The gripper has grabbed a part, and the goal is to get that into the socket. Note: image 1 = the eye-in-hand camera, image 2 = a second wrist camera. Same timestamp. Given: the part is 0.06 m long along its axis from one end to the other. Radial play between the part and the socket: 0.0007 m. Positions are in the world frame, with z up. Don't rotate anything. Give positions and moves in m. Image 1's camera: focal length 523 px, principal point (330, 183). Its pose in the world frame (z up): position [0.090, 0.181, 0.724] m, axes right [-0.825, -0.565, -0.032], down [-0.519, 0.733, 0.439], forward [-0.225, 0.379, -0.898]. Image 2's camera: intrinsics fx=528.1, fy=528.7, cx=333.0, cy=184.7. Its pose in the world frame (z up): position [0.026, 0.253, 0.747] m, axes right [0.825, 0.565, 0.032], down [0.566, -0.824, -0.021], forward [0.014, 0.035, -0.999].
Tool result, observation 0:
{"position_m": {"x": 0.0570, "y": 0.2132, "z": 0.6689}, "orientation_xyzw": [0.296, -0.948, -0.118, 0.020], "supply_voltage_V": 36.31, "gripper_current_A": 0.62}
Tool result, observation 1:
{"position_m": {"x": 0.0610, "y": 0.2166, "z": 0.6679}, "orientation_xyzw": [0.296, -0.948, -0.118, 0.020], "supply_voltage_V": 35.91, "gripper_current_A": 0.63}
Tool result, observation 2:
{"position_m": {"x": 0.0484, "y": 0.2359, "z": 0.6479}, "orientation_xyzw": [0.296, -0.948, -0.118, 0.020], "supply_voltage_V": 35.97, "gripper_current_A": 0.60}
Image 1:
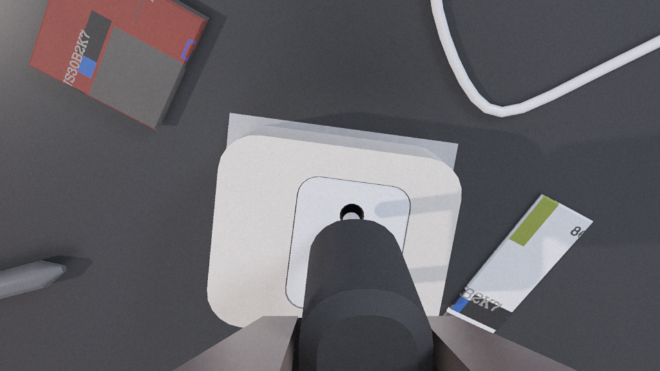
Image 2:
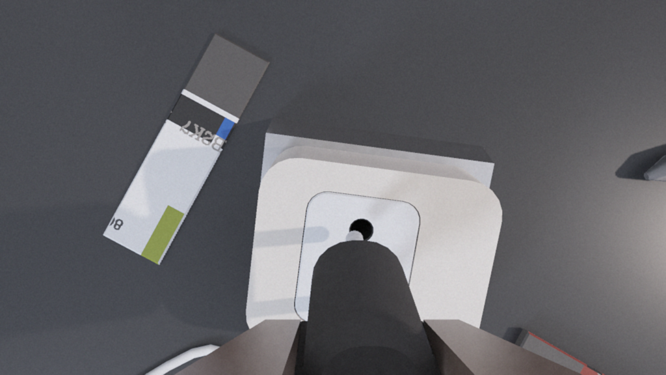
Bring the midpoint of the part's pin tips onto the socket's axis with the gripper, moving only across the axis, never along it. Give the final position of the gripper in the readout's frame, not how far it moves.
{"x": 0.0489, "y": 0.2366, "z": 0.6480}
